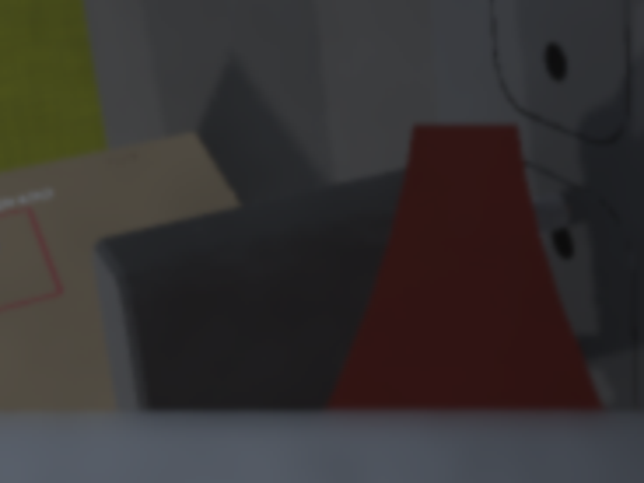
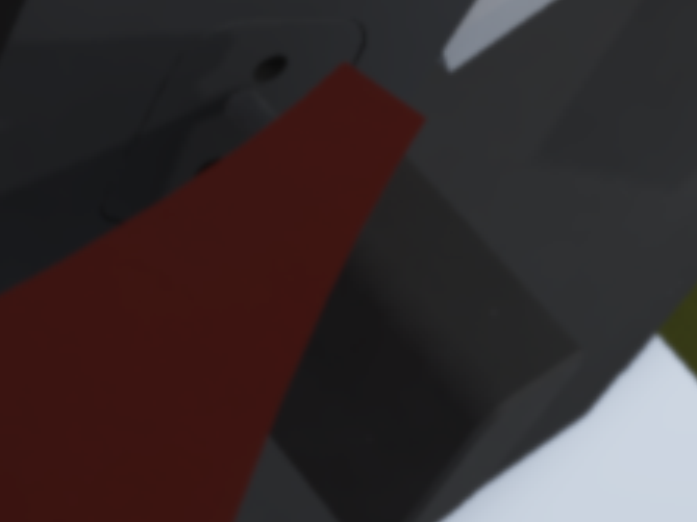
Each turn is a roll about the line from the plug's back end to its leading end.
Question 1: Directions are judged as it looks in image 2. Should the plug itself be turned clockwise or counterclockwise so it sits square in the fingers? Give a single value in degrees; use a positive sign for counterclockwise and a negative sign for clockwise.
-12.0
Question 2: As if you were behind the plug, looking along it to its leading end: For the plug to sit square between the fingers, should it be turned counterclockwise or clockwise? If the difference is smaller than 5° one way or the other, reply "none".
Clockwise
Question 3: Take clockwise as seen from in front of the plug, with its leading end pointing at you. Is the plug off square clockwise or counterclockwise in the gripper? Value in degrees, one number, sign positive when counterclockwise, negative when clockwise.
-12.0
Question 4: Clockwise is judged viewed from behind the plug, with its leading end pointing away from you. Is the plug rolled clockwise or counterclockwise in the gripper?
Counterclockwise
